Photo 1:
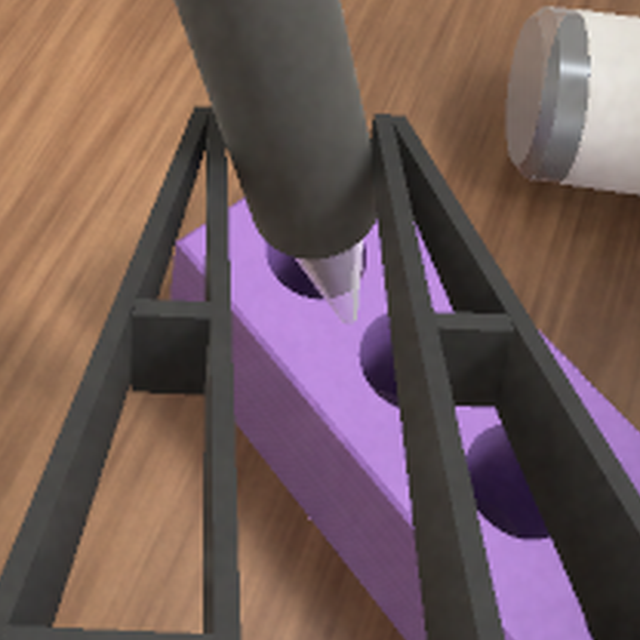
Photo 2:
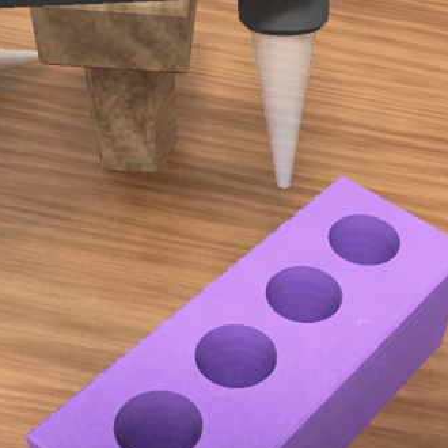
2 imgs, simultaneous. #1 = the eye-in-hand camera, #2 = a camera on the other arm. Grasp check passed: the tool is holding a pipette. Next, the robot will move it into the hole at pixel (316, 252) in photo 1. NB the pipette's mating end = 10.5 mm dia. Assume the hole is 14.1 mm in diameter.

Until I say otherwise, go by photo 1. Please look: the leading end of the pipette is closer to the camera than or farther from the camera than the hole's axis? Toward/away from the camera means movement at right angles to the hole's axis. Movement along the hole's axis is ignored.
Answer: Closer
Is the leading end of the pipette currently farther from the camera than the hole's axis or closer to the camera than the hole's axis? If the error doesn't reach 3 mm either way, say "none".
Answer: Closer
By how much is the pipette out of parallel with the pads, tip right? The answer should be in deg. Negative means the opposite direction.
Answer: 15
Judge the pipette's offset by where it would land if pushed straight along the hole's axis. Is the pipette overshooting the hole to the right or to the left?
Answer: right
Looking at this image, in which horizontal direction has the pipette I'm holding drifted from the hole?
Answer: To the right.
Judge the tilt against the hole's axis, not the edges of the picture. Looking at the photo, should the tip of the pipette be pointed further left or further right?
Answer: It should be pointed further left.
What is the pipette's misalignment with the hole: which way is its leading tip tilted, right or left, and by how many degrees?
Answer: Right, 15 degrees
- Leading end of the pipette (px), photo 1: (348, 316)
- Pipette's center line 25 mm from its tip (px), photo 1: (318, 210)
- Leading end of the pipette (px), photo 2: (283, 185)
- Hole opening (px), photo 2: (364, 239)
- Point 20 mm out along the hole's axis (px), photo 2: (380, 154)
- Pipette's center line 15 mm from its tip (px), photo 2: (283, 98)
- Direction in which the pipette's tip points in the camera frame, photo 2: [-0.01, 0.78, 0.63]
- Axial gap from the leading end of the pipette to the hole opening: 16.1 mm
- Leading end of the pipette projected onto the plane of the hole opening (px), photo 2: (278, 252)
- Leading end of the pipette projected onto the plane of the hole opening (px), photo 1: (329, 373)
